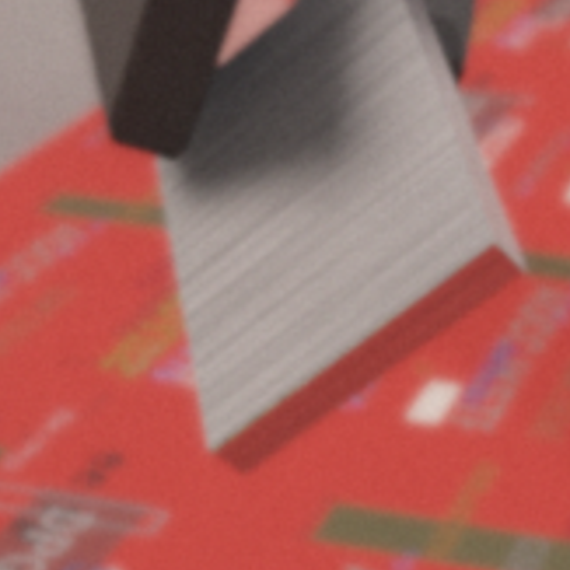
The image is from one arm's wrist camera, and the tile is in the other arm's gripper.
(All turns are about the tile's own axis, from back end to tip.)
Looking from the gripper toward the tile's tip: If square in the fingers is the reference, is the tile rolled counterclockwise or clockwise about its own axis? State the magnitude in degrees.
31° counterclockwise

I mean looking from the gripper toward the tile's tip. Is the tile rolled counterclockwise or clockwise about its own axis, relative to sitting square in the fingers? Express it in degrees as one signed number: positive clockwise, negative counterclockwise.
-31

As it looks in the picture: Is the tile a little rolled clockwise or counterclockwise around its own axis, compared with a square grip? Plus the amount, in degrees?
31° clockwise
